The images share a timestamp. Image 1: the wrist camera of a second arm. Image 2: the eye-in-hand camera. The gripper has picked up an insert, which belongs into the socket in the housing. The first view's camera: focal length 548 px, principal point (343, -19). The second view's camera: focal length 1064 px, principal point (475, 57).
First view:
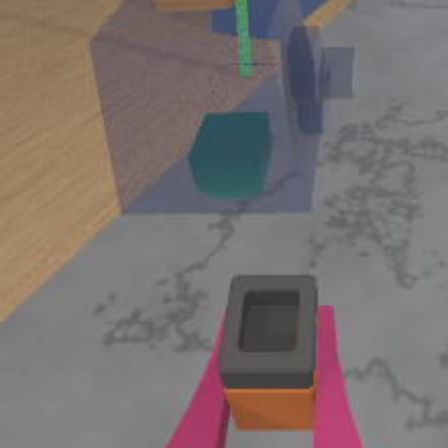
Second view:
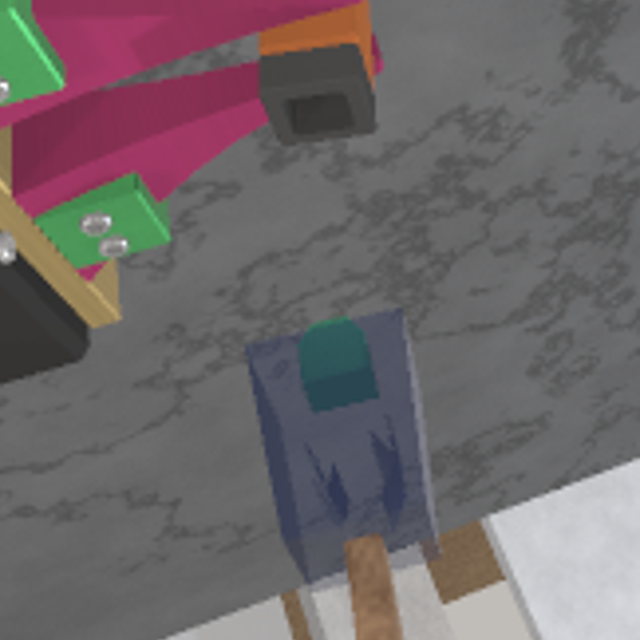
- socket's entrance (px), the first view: (269, 319)
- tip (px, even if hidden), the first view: (240, 184)
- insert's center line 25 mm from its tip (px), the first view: (203, 21)
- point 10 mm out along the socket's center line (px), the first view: (264, 289)
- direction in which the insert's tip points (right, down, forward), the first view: [0.08, 0.89, 0.45]
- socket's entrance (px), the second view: (319, 114)
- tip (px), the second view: (331, 329)
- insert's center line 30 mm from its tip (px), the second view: (370, 572)
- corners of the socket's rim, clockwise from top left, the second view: (279, 100), (344, 91), (356, 127), (294, 136)
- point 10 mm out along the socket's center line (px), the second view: (320, 171)
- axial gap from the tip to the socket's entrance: 34.6 mm
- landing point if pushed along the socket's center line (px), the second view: (326, 107)
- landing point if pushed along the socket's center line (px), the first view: (262, 310)
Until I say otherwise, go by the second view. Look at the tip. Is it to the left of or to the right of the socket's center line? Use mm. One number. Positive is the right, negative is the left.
1.1
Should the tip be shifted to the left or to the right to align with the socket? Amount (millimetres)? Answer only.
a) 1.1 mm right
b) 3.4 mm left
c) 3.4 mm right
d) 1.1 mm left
d
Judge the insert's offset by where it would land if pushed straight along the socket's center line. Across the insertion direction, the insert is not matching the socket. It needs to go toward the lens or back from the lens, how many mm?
Back from the lens, 1.6 mm.
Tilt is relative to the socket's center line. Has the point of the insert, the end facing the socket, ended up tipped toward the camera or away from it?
Away from it
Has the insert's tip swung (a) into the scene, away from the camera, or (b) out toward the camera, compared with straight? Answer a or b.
a
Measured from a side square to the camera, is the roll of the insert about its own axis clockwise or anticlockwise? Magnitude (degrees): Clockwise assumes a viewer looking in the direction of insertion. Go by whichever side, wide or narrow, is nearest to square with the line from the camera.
Can't tell exactly from this view: probably between 12 degrees clockwise and 16 degrees anticlockwise. I'd look again from closer, or from another side.
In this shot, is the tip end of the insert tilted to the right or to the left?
It's tilted to the left.
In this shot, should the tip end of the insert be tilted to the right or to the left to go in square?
It should be tilted to the right.
